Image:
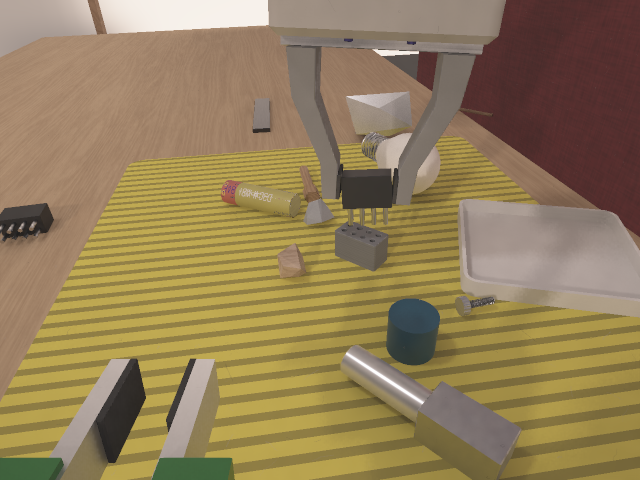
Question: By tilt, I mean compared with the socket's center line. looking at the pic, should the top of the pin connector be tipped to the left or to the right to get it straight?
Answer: right
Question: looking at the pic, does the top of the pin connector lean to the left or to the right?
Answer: left
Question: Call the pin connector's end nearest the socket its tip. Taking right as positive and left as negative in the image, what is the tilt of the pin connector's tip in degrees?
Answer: 4.1°
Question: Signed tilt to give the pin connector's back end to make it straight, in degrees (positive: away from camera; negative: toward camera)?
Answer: -8.6°
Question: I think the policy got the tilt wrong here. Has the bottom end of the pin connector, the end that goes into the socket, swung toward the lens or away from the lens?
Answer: toward
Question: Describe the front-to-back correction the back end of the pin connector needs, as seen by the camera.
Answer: Leaning toward the camera
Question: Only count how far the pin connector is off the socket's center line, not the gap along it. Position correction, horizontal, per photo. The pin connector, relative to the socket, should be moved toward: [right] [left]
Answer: Left
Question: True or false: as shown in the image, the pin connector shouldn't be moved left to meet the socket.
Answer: False
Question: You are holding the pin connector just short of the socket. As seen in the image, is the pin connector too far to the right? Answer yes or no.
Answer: Yes
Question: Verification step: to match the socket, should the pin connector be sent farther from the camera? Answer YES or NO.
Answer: YES
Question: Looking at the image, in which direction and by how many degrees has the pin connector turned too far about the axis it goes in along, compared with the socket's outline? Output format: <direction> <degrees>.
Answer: counterclockwise 30.4
